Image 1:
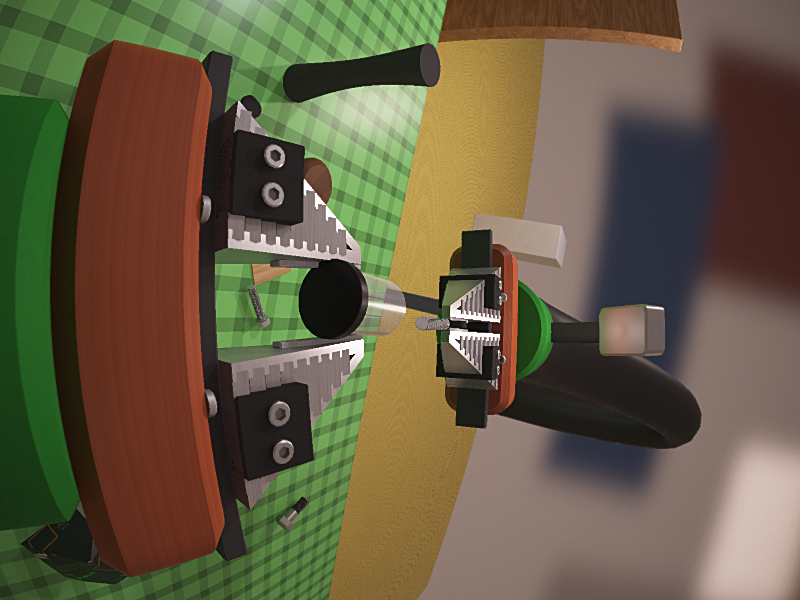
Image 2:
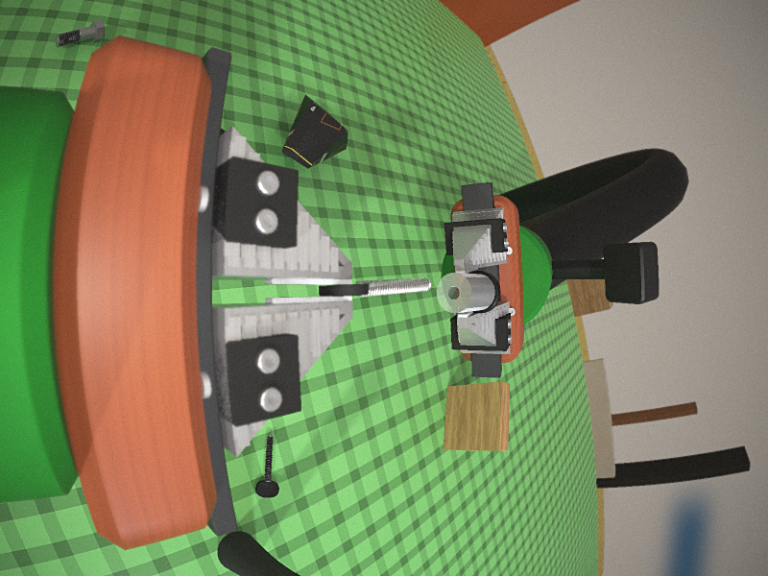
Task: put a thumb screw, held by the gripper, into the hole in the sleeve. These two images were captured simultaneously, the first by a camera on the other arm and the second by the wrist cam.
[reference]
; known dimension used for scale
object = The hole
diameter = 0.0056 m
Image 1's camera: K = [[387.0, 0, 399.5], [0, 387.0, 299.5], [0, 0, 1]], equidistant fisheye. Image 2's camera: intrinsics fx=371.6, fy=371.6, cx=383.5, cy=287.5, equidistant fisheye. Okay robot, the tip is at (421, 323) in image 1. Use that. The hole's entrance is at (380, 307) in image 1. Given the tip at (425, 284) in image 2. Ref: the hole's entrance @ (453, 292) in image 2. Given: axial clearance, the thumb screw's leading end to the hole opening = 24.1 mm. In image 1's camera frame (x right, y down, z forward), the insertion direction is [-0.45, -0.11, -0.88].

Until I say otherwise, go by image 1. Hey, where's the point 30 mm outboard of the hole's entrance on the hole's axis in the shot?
(421, 315)
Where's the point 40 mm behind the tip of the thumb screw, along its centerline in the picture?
(450, 324)
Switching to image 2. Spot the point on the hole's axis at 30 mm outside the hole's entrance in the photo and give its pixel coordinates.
(409, 294)
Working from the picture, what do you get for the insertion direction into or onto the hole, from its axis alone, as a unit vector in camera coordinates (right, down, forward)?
[0.66, -0.01, 0.75]
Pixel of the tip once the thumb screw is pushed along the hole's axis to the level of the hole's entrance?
(459, 284)
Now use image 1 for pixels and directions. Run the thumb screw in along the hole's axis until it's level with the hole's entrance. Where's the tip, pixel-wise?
(388, 319)
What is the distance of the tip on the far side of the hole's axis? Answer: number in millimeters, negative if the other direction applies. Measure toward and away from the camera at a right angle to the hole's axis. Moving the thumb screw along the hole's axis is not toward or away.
-3.3
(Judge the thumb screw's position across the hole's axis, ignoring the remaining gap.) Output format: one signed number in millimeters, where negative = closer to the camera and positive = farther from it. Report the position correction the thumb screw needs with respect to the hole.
3.3
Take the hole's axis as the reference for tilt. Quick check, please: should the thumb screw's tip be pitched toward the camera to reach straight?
No
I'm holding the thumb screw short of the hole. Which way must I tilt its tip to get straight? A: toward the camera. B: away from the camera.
B
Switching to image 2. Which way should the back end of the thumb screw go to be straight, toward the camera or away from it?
Toward the camera, by 5°.
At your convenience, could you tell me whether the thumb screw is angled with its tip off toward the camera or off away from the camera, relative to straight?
Toward
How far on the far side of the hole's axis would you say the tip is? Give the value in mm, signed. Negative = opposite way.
-2.9
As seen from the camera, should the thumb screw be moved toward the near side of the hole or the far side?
far
